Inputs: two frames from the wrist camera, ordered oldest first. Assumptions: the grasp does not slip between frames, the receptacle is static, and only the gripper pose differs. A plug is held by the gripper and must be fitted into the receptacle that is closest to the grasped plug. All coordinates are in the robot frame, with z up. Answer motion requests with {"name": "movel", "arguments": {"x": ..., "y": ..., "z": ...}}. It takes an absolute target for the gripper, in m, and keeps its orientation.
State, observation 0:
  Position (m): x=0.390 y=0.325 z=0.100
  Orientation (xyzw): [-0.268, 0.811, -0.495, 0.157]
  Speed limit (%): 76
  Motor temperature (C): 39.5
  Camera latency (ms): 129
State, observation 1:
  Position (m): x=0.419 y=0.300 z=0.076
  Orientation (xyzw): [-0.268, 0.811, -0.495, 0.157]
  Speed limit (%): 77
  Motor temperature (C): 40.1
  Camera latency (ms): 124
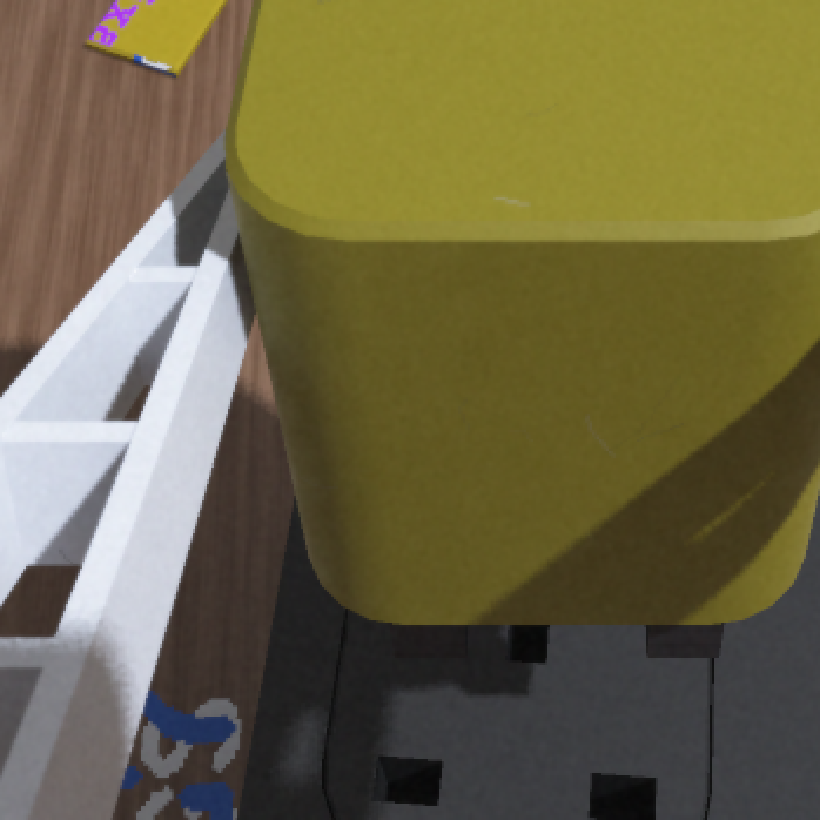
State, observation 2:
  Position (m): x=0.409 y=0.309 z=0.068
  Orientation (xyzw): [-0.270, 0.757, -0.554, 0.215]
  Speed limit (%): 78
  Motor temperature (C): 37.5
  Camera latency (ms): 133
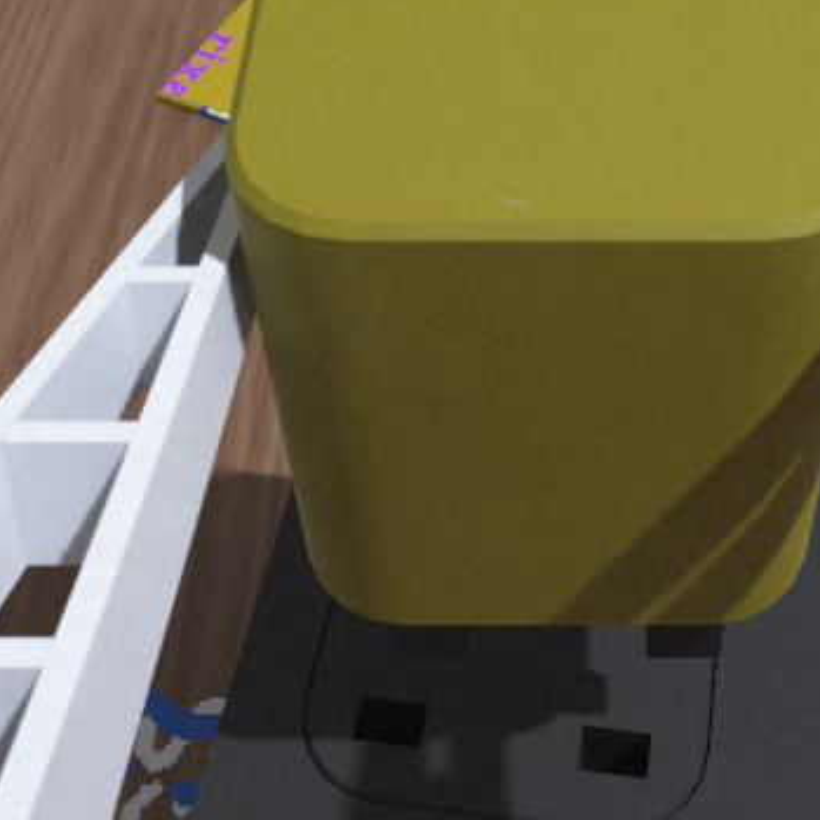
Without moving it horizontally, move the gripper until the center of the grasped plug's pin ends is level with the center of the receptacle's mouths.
{"name": "movel", "arguments": {"x": 0.409, "y": 0.309, "z": 0.049}}

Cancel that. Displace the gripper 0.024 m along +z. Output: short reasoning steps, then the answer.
Now at x=0.409 y=0.309 z=0.068
Move by x=0.000 y=0.000 z=0.024
x: 0.409 + 0.000 = 0.409
y: 0.309 + 0.000 = 0.309
z: 0.068 + 0.024 = 0.092
=> {"name": "movel", "arguments": {"x": 0.409, "y": 0.309, "z": 0.092}}

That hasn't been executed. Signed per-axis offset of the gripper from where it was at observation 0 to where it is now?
x=0.019 y=-0.016 z=-0.032
